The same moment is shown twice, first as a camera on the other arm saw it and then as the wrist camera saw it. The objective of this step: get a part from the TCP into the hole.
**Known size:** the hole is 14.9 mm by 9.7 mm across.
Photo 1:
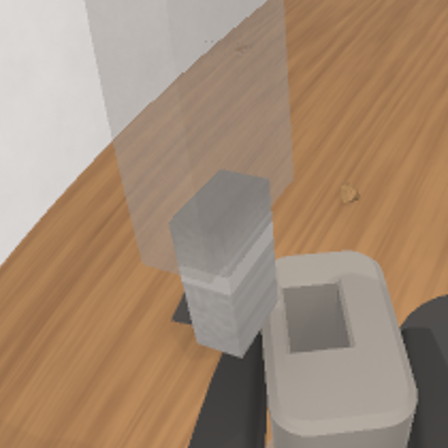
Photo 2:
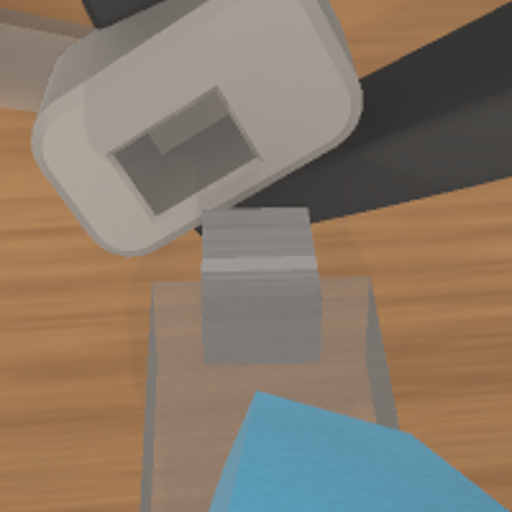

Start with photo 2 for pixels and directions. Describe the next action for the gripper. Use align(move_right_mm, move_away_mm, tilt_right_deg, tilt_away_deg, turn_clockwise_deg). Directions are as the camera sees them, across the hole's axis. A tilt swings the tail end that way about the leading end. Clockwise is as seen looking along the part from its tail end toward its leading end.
align(-8.8, -9.4, 0, 0, -30)
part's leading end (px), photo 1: [239, 323]
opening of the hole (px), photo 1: [314, 313]
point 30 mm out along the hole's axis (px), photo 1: [312, 158]
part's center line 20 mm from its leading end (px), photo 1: [223, 224]
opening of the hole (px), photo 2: [184, 158]
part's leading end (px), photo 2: [255, 235]
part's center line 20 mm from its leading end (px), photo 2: [260, 314]
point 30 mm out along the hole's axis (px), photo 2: [178, 272]
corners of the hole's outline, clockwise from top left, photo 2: [112, 156], [215, 92], [256, 159], [156, 218]
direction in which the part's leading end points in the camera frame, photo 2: [0.00, -0.62, 0.78]
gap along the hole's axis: 0.0024 m
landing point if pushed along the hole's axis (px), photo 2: [254, 227]
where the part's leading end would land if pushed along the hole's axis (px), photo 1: [240, 333]
